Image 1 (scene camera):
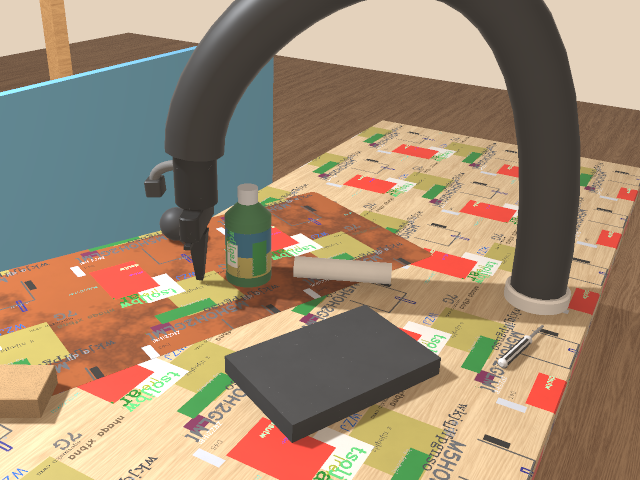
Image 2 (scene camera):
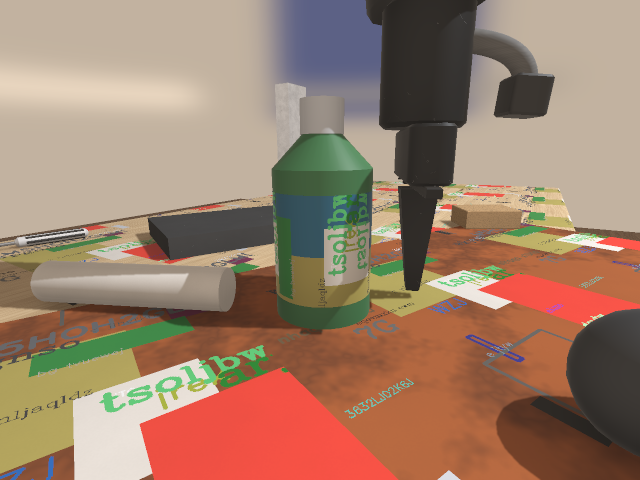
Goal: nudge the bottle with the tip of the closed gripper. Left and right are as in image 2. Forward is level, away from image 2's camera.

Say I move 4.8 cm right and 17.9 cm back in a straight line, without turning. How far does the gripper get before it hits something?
About 11.7 cm
